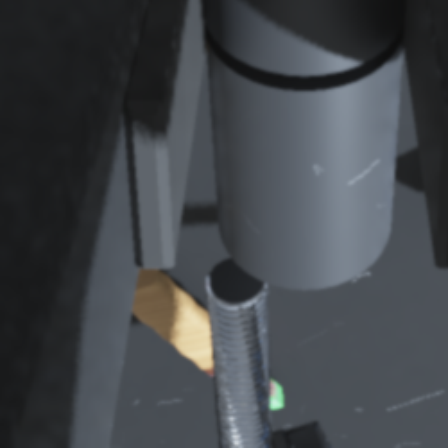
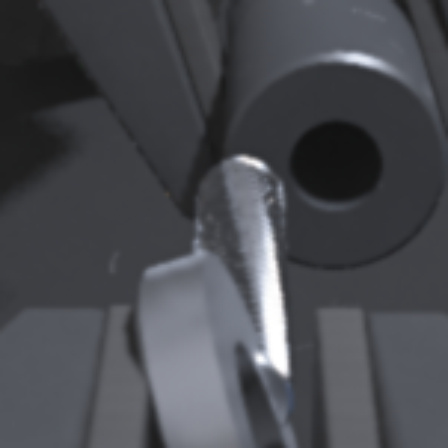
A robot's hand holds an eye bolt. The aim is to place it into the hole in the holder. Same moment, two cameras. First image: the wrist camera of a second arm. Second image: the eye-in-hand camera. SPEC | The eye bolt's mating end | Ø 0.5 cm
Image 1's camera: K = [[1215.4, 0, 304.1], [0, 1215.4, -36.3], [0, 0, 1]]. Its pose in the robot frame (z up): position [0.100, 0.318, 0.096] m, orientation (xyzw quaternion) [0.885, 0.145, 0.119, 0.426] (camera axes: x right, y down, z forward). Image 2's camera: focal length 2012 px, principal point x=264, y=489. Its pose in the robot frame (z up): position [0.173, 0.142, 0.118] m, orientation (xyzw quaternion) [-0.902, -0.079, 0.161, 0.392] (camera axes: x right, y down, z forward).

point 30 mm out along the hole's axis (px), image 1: x=304, y=429
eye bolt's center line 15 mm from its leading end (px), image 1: x=242, y=386
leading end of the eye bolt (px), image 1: x=236, y=280
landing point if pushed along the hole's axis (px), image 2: x=240, y=169
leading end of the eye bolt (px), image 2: x=240, y=197
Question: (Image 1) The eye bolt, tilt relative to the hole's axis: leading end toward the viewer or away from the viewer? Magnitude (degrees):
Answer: 0°
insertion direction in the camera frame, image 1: [0.00, -0.78, -0.62]
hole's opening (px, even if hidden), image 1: x=304, y=221
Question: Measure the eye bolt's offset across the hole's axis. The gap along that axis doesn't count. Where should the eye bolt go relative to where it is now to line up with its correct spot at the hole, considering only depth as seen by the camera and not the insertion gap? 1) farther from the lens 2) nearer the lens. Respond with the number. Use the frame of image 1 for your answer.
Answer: 1
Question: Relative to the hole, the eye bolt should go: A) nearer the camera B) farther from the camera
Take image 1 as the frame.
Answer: B
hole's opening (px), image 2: x=335, y=166
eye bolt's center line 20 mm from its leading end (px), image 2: x=239, y=332
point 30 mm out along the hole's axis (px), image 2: x=362, y=368
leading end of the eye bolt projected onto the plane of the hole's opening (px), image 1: x=234, y=238
